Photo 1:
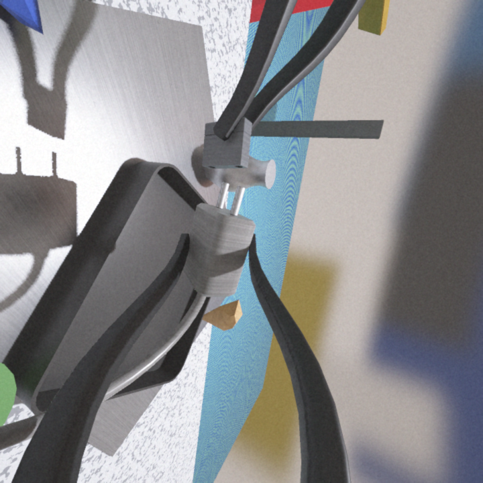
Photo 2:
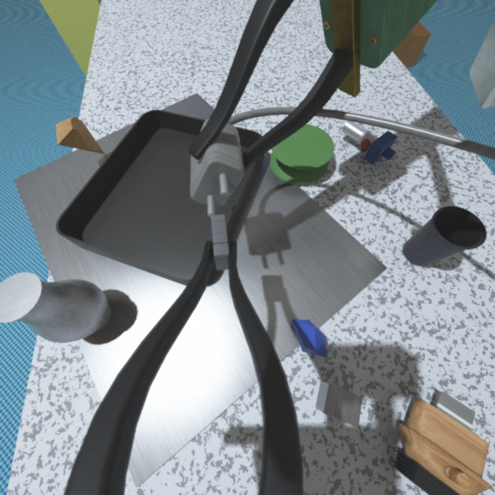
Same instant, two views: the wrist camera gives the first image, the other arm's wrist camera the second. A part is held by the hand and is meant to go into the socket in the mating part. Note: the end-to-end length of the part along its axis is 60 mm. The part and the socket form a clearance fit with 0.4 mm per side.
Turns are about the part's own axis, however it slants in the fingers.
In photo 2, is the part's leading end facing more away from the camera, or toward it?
Toward

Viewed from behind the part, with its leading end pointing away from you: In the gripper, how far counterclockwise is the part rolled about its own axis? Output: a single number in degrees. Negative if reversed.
-31
